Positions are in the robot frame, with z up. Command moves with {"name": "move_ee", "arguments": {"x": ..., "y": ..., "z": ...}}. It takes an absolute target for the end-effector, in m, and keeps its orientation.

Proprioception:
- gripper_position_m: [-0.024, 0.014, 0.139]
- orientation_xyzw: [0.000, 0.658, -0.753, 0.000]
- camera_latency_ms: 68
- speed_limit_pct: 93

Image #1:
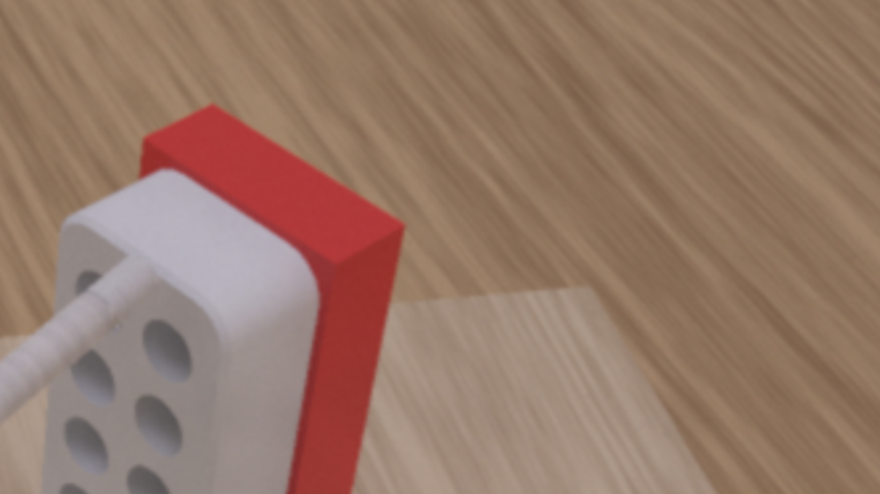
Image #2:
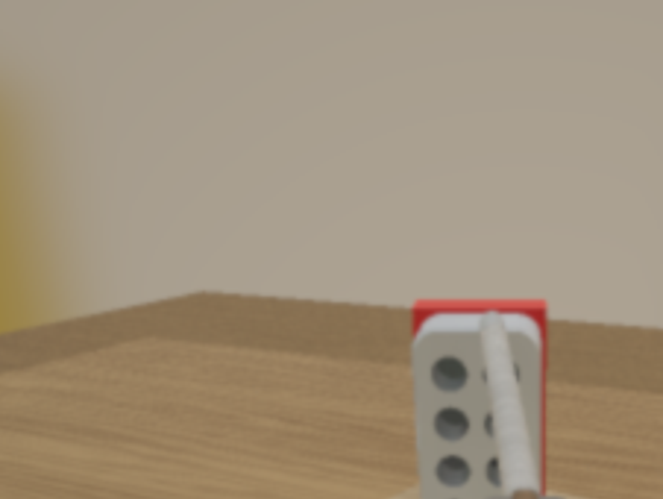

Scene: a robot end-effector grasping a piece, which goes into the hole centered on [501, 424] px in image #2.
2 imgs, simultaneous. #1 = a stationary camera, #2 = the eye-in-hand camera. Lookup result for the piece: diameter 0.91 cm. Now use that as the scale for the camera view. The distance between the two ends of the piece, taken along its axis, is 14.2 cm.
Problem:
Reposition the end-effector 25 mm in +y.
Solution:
{"name": "move_ee", "arguments": {"x": -0.024, "y": 0.039, "z": 0.139}}

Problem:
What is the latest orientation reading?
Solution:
[0.000, 0.658, -0.753, 0.000]
